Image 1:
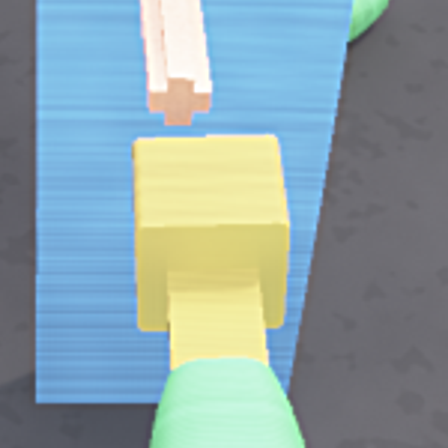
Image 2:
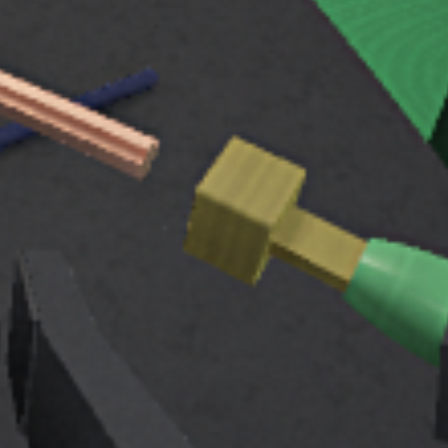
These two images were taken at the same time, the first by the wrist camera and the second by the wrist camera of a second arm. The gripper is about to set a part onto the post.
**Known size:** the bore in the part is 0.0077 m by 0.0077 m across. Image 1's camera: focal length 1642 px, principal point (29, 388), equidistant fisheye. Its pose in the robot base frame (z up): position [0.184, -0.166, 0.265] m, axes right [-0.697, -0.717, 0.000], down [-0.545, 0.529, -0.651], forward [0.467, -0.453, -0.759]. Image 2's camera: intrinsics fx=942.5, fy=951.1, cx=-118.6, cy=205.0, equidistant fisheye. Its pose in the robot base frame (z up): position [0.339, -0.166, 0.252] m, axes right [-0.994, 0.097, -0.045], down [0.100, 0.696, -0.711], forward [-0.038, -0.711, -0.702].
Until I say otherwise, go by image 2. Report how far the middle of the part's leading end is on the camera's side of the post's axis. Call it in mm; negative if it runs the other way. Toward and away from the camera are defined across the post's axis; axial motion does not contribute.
-4.0

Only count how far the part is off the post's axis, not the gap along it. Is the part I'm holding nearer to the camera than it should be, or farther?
It's farther than it should be.

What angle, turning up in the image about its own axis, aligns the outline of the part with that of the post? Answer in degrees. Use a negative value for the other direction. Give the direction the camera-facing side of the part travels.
4

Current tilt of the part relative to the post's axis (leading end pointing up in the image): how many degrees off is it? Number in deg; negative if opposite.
1

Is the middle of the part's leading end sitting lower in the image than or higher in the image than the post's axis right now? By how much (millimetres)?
1.0 mm lower
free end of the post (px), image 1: (180, 102)
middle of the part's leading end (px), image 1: (204, 189)
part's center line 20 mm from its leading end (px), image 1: (214, 312)
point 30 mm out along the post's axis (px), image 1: (197, 276)
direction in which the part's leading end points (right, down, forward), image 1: [0.02, -0.76, 0.65]
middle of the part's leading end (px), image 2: (208, 193)
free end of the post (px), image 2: (148, 160)
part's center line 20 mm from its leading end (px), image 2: (304, 241)
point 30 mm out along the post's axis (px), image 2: (295, 229)
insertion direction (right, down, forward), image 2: [-0.78, -0.41, 0.47]
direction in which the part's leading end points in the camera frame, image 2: [-0.77, -0.42, 0.48]
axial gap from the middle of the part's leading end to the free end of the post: 12.0 mm
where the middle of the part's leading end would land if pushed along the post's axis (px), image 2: (151, 167)
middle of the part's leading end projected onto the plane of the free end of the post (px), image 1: (197, 123)
